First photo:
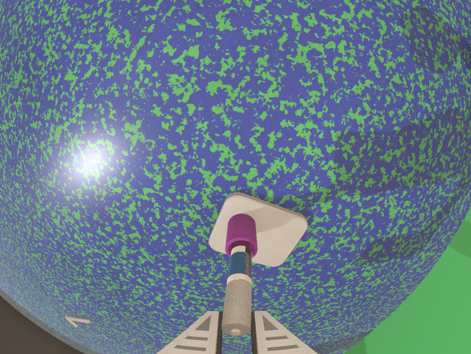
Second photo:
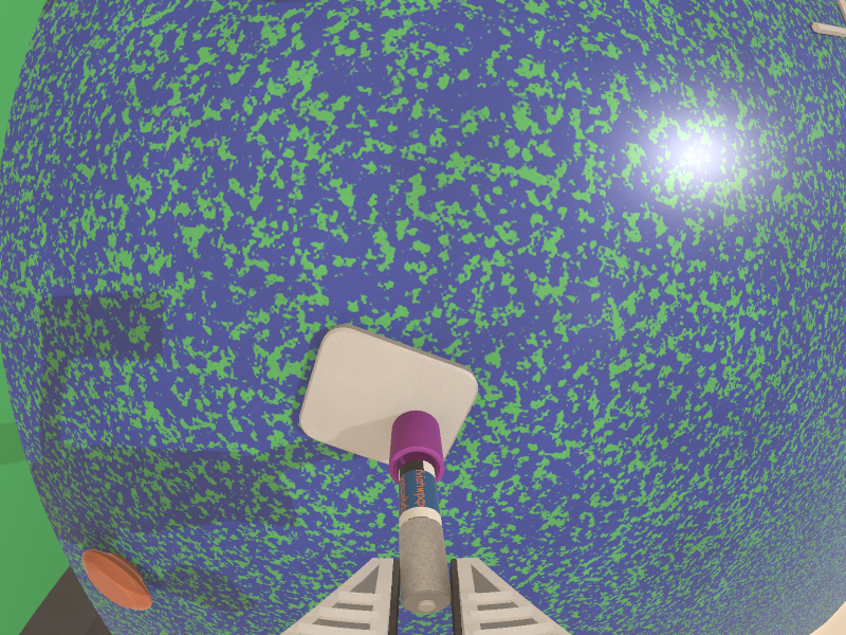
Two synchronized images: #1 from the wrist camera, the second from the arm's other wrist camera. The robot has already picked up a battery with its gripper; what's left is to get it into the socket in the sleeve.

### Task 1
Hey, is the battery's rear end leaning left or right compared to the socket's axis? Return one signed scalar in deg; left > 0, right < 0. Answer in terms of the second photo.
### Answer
-2
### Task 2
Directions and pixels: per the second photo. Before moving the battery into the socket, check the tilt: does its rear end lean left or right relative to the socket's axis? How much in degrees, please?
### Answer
right, 2 deg
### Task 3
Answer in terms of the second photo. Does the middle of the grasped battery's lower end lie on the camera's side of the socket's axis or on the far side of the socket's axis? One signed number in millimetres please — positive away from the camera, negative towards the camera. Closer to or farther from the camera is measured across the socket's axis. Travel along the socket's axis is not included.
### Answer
0
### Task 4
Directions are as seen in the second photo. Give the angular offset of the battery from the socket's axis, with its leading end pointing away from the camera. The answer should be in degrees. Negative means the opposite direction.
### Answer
-2
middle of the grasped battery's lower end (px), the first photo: (241, 253)
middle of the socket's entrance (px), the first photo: (241, 250)
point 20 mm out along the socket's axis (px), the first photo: (240, 280)
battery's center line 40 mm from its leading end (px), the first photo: (236, 321)
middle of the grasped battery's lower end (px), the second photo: (416, 472)
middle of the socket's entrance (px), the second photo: (416, 469)
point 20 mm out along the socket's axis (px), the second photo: (417, 516)
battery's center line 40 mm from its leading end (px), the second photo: (425, 587)
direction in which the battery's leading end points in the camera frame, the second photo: [-0.06, -0.30, 0.95]
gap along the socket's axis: 2 mm
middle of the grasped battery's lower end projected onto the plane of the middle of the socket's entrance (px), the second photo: (416, 469)
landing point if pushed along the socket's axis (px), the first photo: (241, 250)
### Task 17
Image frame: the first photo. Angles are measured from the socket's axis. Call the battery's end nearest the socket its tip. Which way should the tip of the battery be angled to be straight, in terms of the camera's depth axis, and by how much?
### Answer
Toward the camera, 2°
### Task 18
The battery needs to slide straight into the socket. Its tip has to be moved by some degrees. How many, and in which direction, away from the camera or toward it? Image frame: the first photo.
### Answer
2 degrees, toward the camera.
